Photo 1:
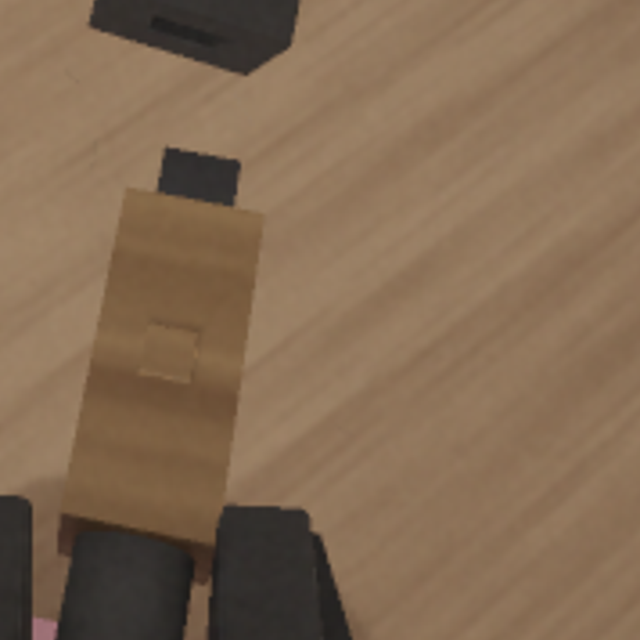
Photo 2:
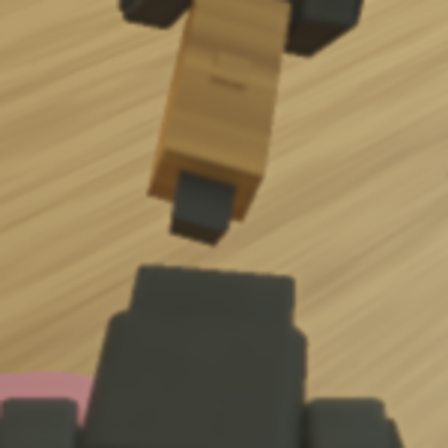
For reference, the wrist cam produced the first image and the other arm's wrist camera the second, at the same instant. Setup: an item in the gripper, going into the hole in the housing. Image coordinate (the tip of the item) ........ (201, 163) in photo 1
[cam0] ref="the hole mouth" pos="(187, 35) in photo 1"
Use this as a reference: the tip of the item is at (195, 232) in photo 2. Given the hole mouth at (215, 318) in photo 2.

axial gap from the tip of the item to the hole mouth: 11 mm
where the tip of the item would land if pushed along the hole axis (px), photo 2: (182, 304)
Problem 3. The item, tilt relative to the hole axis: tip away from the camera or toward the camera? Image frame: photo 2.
away
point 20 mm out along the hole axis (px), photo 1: (135, 268)
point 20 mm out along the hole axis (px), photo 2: (234, 189)
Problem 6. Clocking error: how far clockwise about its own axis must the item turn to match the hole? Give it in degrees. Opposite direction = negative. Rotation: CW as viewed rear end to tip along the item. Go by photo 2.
16
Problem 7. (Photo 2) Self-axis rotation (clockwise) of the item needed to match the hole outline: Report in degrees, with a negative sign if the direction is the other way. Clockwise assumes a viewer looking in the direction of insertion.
16
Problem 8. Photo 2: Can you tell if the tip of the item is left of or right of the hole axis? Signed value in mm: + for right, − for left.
-3
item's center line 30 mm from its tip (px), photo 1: (137, 534)
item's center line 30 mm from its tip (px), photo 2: (234, 21)
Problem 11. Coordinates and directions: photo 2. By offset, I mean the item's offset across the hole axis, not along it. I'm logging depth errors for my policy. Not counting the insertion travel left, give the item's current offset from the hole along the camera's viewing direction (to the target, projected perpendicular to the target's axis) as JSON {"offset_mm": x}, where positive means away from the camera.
{"offset_mm": -1}
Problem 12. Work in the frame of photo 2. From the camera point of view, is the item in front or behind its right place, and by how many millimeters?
In front, 1 mm
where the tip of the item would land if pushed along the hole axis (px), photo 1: (227, 42)
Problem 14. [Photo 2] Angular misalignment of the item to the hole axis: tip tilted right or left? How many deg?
left, 1°
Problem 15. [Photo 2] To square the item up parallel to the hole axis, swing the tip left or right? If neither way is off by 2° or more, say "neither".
neither
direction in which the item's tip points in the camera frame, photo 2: [-0.16, 0.64, -0.75]
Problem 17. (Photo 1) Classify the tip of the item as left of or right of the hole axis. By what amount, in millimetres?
right, 3 mm
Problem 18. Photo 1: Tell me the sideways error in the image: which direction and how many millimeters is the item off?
Right, 3 mm
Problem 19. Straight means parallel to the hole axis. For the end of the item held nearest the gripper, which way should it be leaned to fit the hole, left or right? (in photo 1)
left
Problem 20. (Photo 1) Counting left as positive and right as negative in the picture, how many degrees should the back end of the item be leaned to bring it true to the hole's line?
2°
